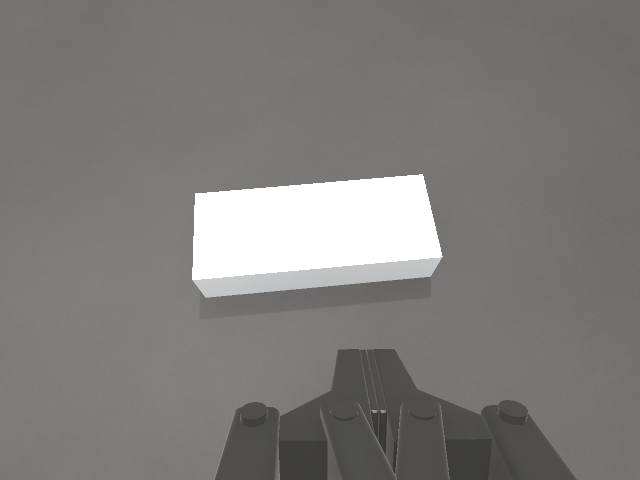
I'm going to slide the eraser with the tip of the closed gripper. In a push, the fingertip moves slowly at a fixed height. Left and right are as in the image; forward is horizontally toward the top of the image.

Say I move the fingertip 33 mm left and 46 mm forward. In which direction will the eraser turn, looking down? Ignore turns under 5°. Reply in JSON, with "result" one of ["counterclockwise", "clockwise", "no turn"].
{"result": "clockwise"}
